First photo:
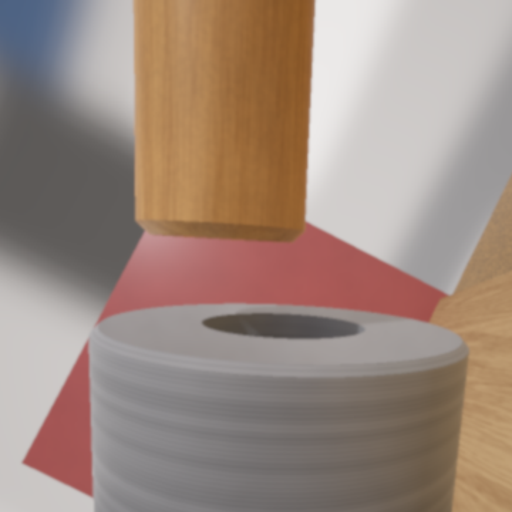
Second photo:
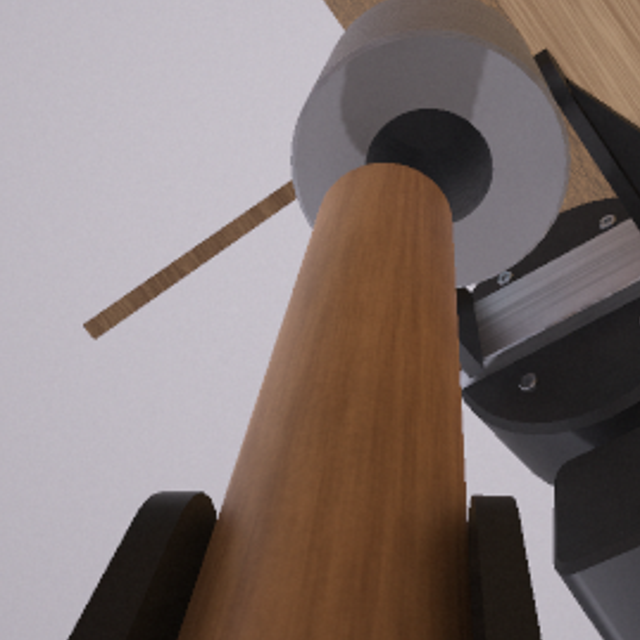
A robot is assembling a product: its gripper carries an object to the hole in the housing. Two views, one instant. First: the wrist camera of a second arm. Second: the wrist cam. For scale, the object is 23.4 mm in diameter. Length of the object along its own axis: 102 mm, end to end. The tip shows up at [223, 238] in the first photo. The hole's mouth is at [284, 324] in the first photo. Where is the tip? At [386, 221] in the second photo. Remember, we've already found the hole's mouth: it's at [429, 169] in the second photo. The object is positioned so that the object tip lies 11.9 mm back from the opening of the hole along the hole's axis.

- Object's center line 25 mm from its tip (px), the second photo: [377, 289]
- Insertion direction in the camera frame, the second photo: [-0.01, -0.38, 0.93]
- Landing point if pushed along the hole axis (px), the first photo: [221, 321]
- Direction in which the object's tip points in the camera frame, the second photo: [-0.01, -0.38, 0.93]
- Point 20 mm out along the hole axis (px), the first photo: [290, 183]
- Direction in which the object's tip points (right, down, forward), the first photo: [-0.05, 0.98, 0.17]
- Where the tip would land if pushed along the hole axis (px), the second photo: [389, 196]
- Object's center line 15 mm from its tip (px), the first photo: [225, 127]
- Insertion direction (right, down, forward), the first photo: [-0.05, 0.98, 0.17]
